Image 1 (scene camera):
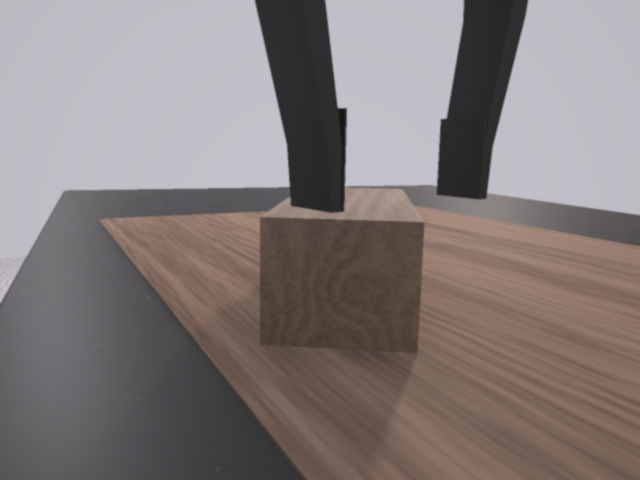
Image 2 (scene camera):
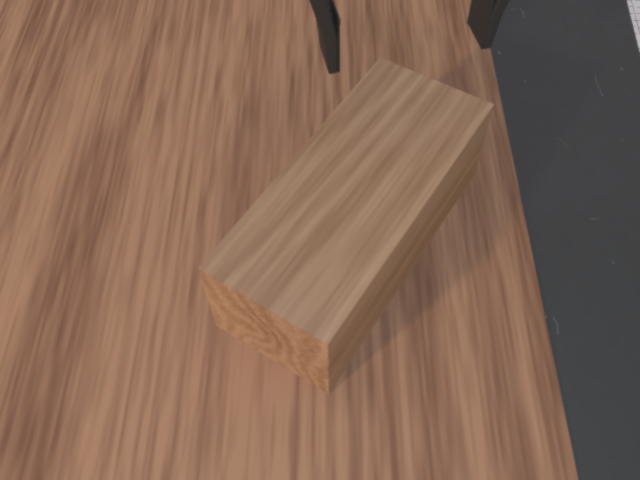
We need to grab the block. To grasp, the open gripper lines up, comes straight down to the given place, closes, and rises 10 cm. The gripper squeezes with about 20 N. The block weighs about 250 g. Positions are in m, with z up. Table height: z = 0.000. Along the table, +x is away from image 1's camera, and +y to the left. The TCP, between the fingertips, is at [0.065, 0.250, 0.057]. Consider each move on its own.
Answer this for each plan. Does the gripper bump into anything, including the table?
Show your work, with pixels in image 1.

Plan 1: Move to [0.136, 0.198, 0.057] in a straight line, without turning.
Path of the gripper's tip: [397, 202] to [487, 187]
Height above the table: 0.057 m to 0.057 m
Nothing is in the way.
Answer: No

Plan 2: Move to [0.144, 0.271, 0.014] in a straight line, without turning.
Path of the gripper's tip: [397, 202] to [329, 268]
Height above the table: 0.057 m to 0.014 m
After 0.022 m, a finger hits the block at [414, 207].
Answer: Yes
